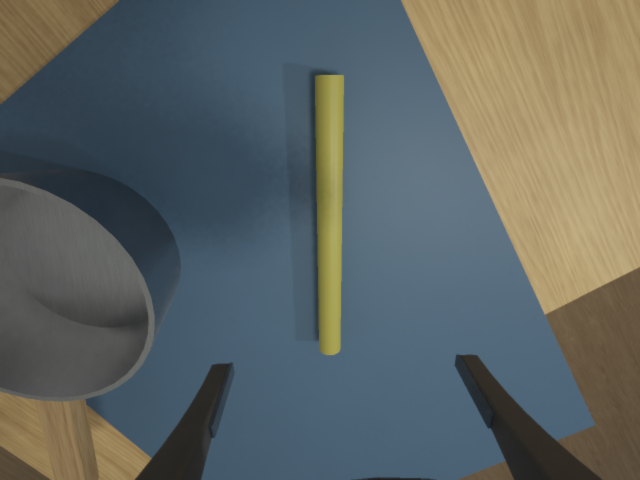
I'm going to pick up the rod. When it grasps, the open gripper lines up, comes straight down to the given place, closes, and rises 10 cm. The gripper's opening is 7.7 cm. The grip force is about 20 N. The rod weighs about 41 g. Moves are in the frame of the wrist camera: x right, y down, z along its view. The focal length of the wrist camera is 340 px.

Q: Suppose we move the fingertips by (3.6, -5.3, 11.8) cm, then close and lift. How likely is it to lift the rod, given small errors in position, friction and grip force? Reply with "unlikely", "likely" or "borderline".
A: unlikely
